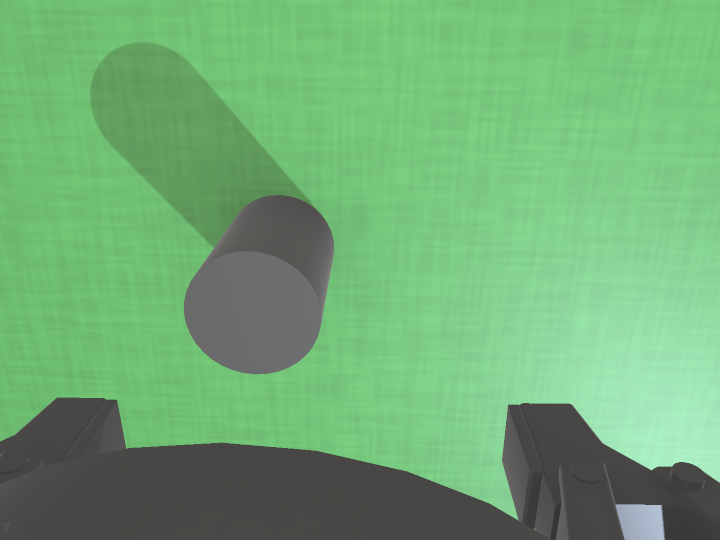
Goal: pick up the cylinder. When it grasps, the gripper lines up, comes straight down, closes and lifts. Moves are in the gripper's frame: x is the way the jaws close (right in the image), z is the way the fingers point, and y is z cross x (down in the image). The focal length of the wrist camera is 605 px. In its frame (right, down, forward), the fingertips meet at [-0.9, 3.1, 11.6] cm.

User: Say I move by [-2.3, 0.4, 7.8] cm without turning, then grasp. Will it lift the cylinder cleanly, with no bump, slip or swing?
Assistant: Yes.
